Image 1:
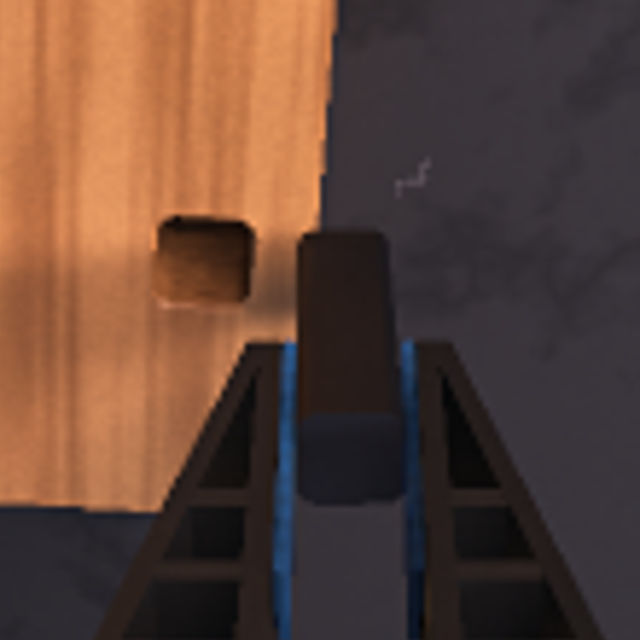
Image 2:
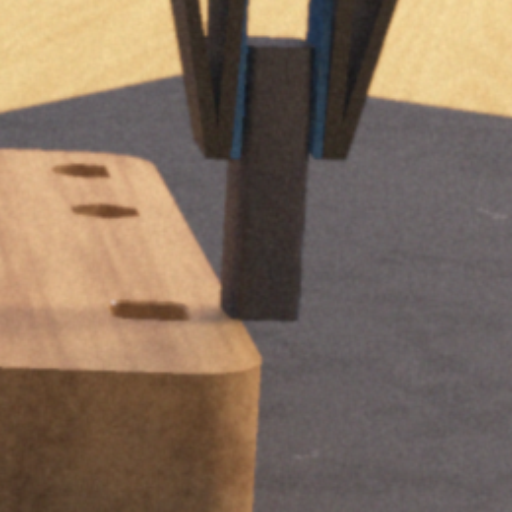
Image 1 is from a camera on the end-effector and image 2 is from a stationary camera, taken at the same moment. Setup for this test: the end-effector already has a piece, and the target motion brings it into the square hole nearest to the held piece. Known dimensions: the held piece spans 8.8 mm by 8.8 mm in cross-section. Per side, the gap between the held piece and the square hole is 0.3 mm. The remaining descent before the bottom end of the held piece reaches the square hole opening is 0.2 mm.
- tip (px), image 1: (343, 270)
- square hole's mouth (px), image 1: (203, 263)
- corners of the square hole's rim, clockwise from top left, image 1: (156, 217), (254, 222), (249, 309), (153, 303)
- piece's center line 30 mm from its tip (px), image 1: (350, 436)
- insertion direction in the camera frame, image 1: [-0.02, -0.49, 0.87]
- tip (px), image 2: (259, 312)
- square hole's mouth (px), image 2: (149, 310)
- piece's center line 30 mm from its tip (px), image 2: (272, 70)
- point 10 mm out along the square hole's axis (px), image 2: (153, 229)
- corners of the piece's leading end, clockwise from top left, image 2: (216, 303), (285, 304), (302, 321), (231, 320)
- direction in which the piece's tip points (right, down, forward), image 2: [-0.05, 1.00, 0.06]
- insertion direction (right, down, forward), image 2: [-0.05, 1.00, 0.06]
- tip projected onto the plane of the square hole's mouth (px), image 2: (259, 313)
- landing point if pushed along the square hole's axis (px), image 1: (343, 270)

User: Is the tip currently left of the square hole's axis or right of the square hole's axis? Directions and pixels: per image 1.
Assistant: right

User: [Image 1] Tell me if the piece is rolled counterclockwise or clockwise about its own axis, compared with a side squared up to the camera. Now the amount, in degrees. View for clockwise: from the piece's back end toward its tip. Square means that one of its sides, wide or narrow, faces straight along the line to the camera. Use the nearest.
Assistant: clockwise, 2 degrees

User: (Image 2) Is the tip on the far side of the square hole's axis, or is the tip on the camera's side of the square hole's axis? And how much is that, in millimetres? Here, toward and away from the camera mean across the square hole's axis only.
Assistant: far side, 2.1 mm

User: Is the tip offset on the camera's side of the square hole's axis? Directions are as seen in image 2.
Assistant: no
